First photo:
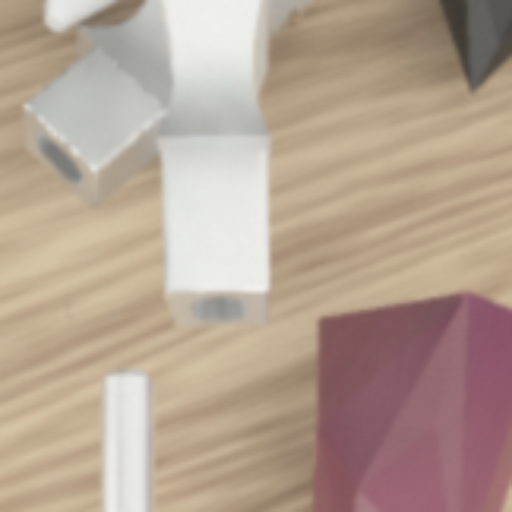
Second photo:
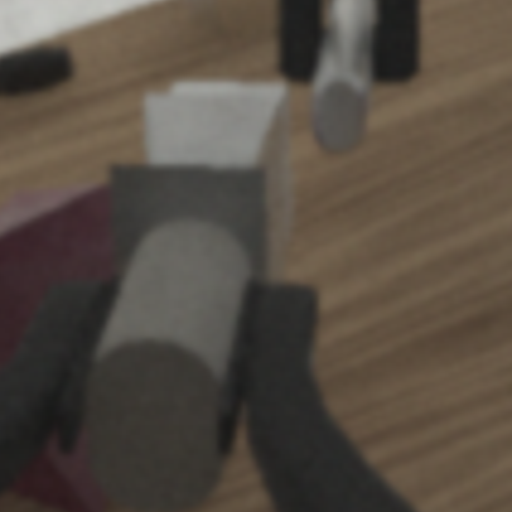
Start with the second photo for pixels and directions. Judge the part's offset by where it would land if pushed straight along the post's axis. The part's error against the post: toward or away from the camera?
Away
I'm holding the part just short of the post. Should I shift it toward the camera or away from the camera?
I should shift it toward the camera.
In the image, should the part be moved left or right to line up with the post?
Right
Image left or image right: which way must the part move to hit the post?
Image right
